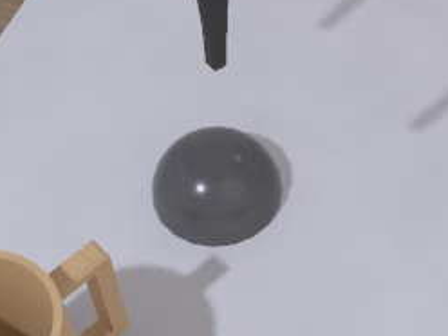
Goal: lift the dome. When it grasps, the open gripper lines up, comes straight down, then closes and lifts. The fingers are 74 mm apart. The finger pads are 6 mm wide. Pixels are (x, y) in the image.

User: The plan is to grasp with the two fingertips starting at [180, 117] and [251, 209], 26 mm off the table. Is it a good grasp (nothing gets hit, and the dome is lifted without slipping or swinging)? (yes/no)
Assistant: no
